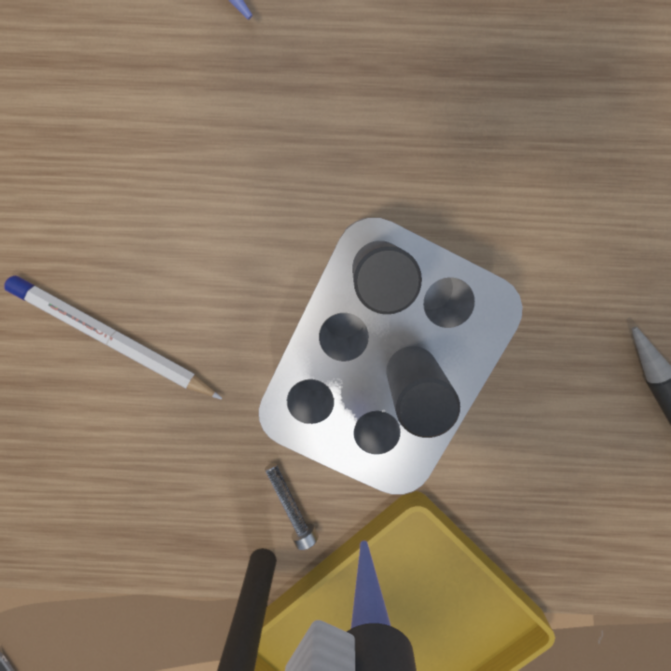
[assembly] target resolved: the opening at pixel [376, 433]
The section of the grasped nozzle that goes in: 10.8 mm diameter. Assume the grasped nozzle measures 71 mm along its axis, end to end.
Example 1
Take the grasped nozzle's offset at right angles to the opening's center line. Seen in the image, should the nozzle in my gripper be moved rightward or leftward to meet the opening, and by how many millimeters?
Rightward, 7.2 mm
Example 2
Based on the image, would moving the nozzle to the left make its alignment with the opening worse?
Yes
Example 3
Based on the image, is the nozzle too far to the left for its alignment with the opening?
Yes
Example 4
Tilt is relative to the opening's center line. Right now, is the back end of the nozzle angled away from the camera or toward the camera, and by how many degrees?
Away from the camera, 2 degrees
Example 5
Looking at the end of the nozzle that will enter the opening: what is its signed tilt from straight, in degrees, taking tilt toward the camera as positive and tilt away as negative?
2°
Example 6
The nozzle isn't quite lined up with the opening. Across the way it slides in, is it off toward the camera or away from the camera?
away
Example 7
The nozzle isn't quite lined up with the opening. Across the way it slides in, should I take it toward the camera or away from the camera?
toward
